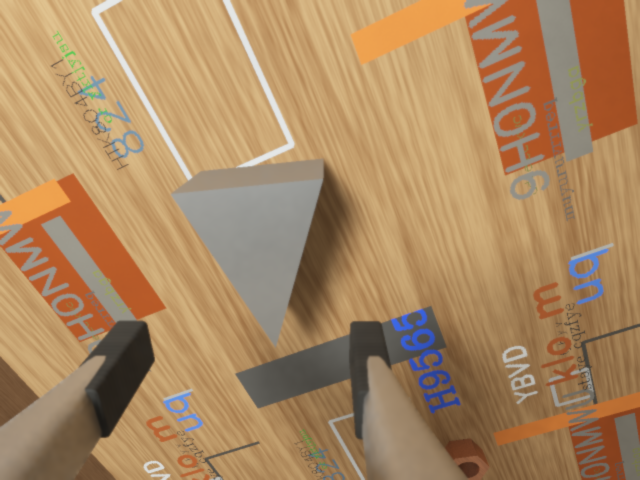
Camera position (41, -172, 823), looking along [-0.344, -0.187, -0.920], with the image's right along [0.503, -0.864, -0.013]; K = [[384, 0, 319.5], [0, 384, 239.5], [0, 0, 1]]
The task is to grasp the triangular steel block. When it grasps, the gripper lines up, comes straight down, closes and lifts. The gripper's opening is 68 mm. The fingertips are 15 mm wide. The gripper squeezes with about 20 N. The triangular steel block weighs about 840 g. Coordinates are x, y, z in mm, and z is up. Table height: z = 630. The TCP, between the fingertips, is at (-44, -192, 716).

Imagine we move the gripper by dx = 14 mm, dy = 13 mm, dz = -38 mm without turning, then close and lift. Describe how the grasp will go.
The fingers miss it, and close on air.

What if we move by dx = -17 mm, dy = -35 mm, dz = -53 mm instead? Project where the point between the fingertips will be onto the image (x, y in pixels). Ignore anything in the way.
(317, 327)

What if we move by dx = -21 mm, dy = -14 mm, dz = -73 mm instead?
(280, 293)

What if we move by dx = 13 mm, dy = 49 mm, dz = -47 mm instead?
(178, 201)
